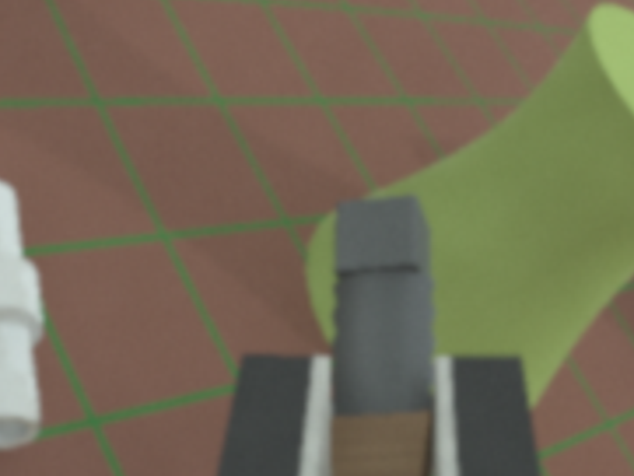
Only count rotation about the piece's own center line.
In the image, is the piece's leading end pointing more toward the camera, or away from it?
away

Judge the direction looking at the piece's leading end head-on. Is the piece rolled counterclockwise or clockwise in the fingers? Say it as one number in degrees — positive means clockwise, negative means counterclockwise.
12.0

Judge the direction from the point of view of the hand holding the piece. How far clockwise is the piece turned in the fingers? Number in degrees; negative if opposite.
-12.0
